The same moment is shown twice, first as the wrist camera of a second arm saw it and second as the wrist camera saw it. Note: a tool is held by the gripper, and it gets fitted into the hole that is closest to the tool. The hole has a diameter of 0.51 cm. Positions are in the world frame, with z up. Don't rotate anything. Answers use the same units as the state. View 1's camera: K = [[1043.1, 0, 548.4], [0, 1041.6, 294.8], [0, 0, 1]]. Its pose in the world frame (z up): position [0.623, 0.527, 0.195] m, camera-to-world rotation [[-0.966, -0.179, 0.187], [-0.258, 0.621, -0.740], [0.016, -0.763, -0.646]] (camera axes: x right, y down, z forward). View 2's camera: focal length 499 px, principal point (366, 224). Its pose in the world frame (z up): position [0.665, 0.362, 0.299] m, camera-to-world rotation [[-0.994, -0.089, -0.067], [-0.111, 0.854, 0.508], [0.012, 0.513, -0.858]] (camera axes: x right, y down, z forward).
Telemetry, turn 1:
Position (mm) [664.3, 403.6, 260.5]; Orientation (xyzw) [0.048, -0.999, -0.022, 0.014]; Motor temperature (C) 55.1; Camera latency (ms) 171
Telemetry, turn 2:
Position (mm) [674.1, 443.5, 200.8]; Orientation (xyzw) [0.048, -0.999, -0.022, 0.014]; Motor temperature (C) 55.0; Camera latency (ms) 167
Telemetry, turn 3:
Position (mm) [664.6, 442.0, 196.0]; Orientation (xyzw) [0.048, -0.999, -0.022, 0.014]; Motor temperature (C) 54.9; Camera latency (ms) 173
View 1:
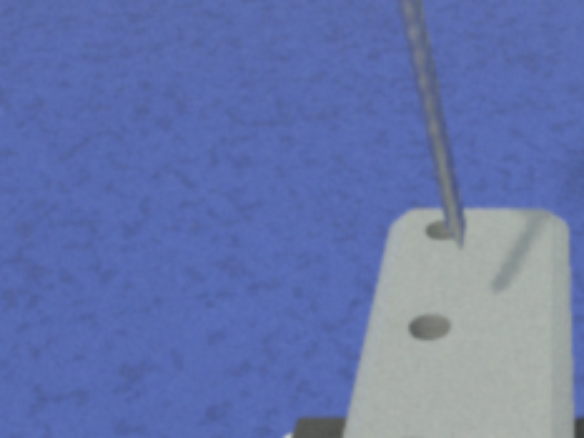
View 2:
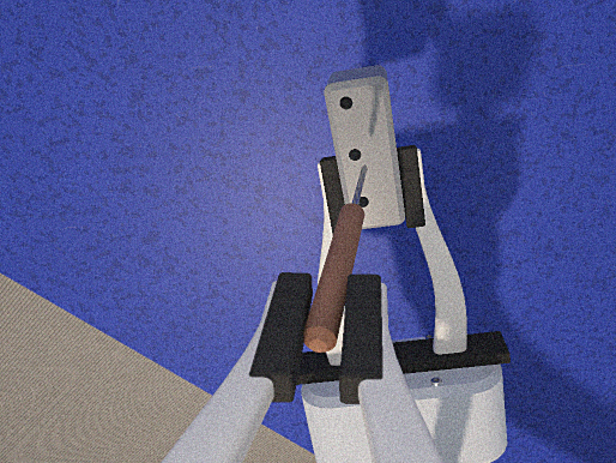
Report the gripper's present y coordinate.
442.0 mm
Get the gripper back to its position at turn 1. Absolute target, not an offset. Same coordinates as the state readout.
[664.3, 403.6, 260.5]
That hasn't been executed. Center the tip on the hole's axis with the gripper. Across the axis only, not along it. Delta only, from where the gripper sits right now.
[4.3, 0.6, -0.1]
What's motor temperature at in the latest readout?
54.9 C
